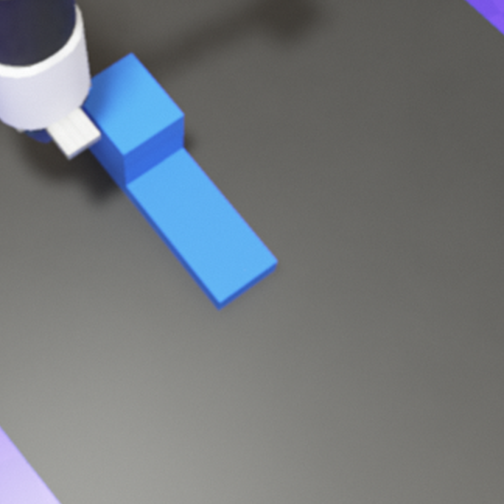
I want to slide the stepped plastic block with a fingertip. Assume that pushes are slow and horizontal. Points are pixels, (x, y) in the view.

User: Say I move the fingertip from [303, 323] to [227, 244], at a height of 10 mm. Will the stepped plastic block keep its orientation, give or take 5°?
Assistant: Yes
